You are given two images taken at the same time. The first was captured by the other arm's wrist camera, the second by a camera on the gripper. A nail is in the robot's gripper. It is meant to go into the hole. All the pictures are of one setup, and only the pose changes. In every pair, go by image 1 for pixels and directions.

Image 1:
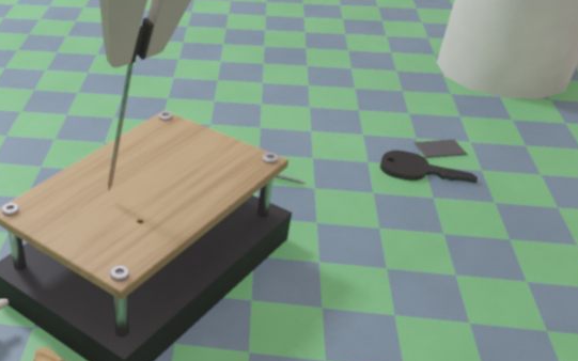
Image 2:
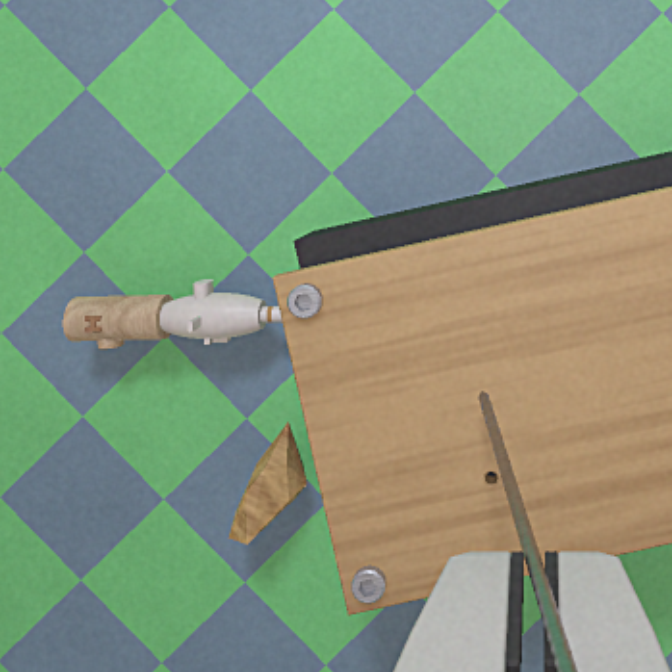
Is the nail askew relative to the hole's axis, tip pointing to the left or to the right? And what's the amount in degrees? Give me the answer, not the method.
Left, 11 deg
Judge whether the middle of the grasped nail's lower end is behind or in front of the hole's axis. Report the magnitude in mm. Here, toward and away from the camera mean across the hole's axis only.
Behind, 14 mm
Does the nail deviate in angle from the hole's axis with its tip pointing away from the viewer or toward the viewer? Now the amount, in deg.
Toward, 4 deg
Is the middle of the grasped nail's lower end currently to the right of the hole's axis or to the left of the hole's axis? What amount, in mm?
Left, 11 mm
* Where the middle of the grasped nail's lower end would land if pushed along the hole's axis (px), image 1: [109, 199]
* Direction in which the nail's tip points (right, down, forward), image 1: [-0.17, 0.80, 0.58]
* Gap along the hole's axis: 4 mm

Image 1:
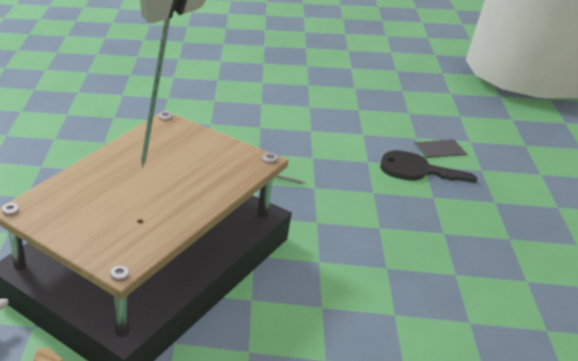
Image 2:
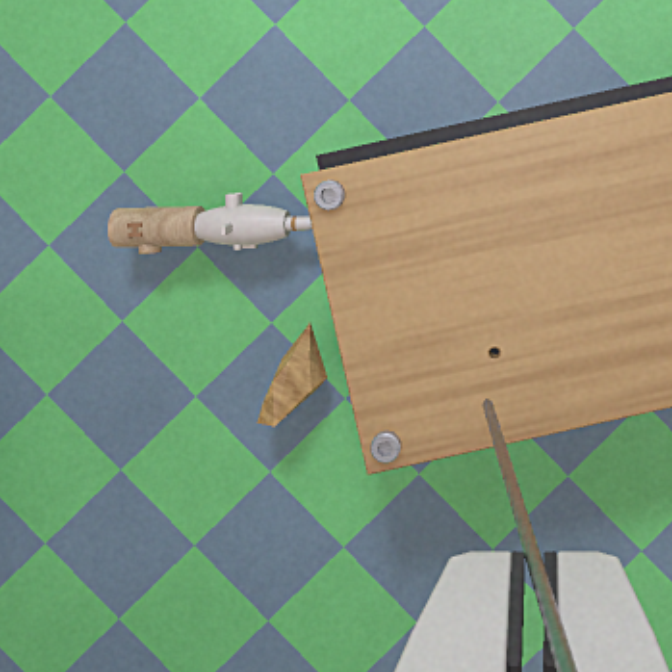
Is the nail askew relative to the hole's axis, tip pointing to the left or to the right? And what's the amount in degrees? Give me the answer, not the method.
Left, 9 deg
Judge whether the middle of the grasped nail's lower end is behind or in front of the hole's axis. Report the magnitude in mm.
In front, 1 mm
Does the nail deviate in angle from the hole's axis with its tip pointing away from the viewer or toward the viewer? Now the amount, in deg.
Toward, 5 deg
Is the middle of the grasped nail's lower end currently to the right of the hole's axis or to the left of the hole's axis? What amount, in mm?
Right, 1 mm
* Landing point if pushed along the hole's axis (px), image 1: [142, 222]
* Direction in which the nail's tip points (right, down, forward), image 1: [-0.14, 0.81, 0.57]
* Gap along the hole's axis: 24 mm
